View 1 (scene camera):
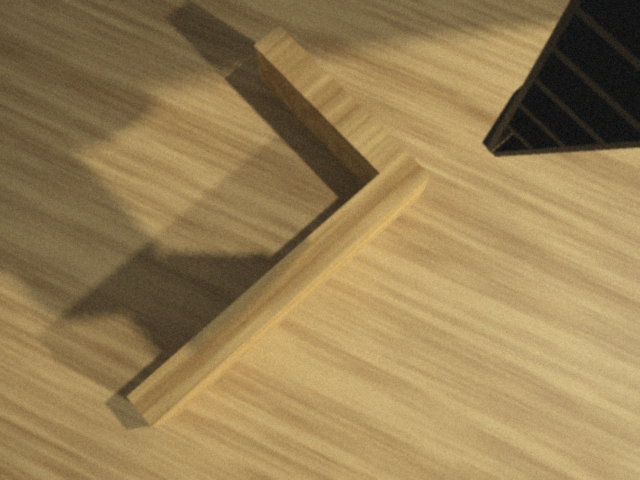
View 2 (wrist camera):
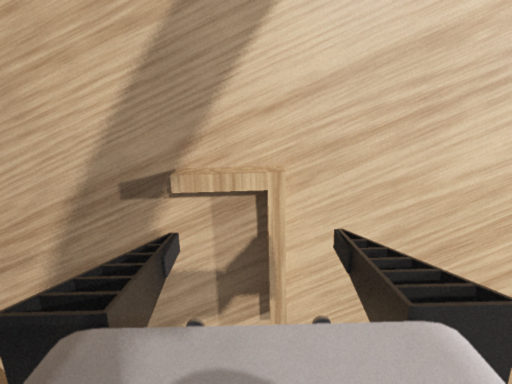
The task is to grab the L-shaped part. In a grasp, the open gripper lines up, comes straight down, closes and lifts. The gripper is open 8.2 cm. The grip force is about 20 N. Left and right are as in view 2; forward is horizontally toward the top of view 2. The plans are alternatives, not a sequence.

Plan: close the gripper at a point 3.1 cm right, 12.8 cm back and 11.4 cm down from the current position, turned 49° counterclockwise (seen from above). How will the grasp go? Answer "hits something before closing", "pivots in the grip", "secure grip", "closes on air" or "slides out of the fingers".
slides out of the fingers

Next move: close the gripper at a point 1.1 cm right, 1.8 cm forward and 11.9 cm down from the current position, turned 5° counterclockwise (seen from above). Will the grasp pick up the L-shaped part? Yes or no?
No

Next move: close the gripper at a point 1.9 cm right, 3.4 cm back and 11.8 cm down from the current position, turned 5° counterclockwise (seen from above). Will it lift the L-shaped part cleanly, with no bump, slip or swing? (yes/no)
yes

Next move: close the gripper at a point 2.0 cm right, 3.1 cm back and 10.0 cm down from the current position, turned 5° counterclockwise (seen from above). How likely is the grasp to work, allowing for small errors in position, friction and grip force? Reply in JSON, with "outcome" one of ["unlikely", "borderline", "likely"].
{"outcome": "borderline"}

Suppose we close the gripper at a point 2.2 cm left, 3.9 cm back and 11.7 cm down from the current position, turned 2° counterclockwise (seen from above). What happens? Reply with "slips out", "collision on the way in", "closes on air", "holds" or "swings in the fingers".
collision on the way in
